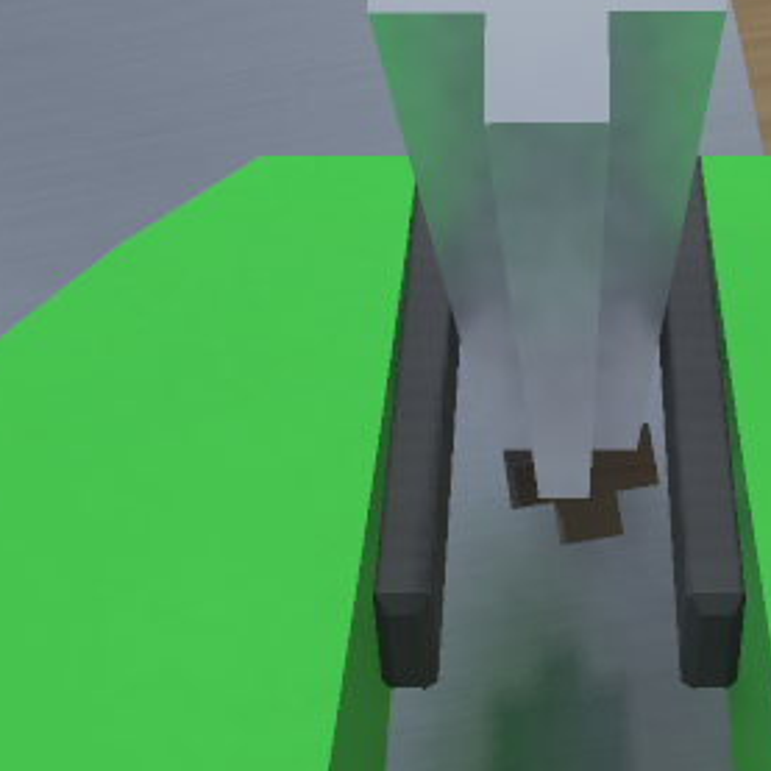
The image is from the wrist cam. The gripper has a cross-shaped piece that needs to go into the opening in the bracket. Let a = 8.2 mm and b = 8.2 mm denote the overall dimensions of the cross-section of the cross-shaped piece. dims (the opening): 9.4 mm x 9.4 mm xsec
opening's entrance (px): (580, 465)
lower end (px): (564, 425)
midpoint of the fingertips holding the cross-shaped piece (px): (559, 191)
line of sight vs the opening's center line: 13 deg
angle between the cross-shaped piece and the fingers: 56 deg
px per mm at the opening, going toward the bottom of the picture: 15.8
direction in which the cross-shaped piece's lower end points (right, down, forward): [0.01, 0.31, 0.95]
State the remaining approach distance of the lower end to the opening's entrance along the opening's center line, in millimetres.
Can't tell exactly when looking along the axis: probably 8 to 20 mm. A look from the side would settle it.
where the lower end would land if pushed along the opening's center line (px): (579, 466)
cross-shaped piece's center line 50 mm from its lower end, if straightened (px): (411, 31)
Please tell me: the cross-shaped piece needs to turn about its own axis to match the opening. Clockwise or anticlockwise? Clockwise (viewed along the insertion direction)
anticlockwise
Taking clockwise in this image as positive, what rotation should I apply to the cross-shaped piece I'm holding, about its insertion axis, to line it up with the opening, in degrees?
-9°
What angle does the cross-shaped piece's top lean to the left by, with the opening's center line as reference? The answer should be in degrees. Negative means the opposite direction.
-5
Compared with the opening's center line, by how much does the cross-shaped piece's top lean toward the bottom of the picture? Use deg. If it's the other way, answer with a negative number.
4
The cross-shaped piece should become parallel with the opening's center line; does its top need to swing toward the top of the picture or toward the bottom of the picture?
up
